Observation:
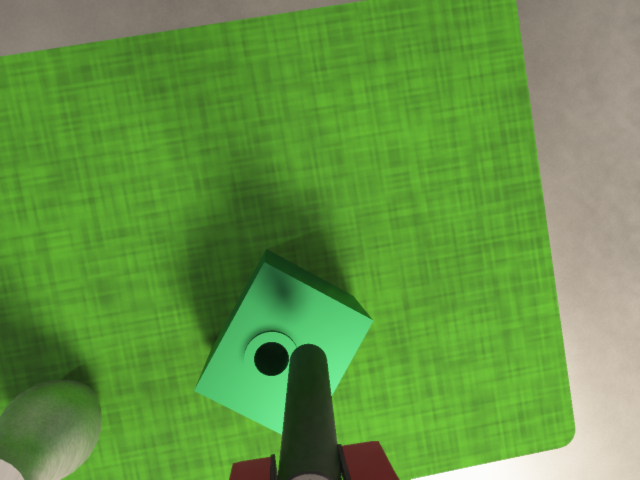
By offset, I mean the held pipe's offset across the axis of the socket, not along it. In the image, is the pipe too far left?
No
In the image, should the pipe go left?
Yes
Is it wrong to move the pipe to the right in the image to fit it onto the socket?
Yes
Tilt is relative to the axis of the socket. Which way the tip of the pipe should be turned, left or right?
It should be turned to the left.
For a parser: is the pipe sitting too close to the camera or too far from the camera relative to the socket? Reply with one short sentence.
It is too close to the camera.
